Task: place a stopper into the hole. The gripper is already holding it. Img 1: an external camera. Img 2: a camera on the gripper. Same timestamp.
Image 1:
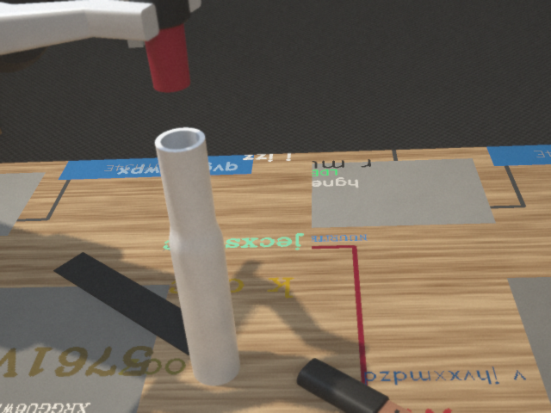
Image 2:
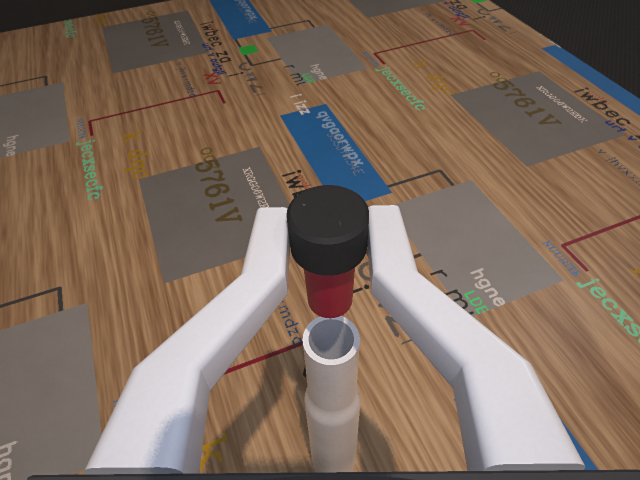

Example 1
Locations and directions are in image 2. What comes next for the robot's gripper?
It's lined up and straight, so push it straight in.
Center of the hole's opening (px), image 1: [180, 139]
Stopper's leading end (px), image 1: [172, 84]
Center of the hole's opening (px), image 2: [331, 338]
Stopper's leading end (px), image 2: [330, 299]
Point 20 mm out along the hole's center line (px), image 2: [330, 303]
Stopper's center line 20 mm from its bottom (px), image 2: [328, 254]
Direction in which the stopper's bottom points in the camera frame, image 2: [0.03, 0.66, 0.75]
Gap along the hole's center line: 21.8 mm
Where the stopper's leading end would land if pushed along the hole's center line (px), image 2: [330, 337]
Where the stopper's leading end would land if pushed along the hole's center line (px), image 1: [180, 139]
